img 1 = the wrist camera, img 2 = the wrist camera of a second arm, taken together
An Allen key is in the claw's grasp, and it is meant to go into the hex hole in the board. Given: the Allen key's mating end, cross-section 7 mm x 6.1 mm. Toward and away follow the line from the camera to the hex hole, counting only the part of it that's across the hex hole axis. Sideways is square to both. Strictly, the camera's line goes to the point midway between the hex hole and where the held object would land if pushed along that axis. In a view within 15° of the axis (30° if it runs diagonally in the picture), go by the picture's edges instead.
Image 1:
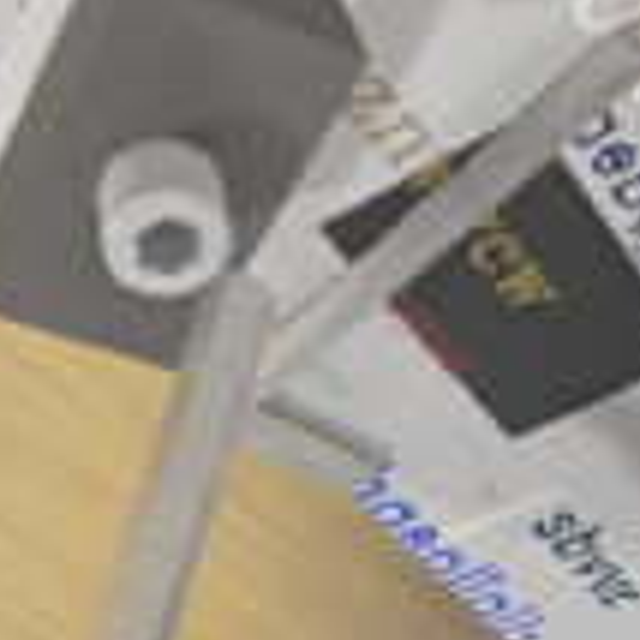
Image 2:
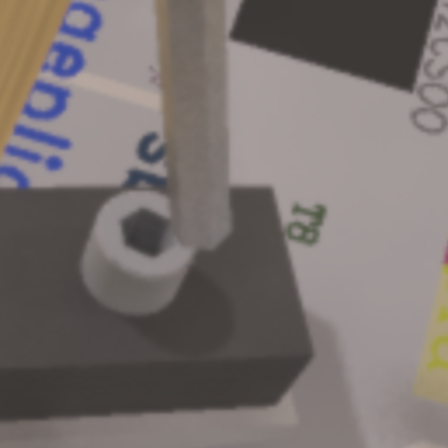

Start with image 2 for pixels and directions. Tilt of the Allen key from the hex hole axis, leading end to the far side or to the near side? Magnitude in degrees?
near side, 5°
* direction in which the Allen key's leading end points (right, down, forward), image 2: [0.08, 0.65, 0.75]
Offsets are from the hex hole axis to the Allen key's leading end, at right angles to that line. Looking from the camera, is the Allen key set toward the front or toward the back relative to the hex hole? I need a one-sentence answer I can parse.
It is set toward the front.
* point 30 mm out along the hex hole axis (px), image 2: [216, 76]
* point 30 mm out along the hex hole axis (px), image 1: [201, 459]
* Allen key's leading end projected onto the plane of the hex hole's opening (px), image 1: [232, 238]
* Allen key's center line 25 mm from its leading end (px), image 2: [192, 56]
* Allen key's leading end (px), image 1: [243, 291]
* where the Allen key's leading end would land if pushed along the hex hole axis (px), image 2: [181, 270]
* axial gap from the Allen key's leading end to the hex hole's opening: 0.0085 m
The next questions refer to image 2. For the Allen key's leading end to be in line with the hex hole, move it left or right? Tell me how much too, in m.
left, 0.0057 m
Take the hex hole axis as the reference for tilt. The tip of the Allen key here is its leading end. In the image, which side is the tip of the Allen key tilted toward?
Right
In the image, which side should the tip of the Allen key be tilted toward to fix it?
Left
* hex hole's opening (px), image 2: [147, 232]
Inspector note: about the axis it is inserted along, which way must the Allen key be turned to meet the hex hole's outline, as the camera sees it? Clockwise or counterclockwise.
clockwise
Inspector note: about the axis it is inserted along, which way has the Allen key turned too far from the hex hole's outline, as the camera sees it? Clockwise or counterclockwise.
counterclockwise
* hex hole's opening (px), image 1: [169, 246]
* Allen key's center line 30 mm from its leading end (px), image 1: [162, 541]
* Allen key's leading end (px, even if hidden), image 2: [200, 232]
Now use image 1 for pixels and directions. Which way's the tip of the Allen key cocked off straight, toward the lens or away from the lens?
Toward
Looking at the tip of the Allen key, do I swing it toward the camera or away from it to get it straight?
Away
